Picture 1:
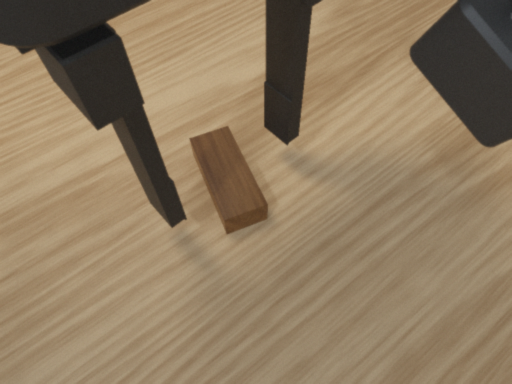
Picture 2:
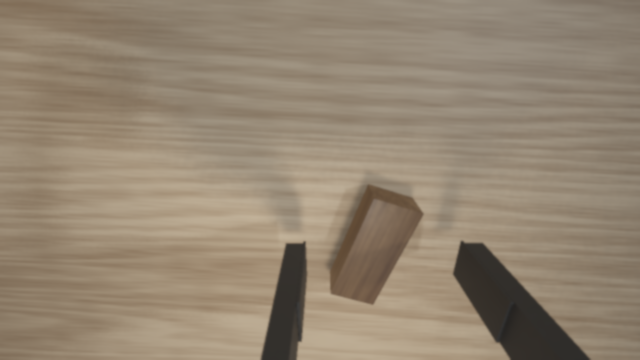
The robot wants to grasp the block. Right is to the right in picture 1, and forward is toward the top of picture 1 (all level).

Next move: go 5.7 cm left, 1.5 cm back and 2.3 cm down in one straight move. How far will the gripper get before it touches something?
About 2.2 cm
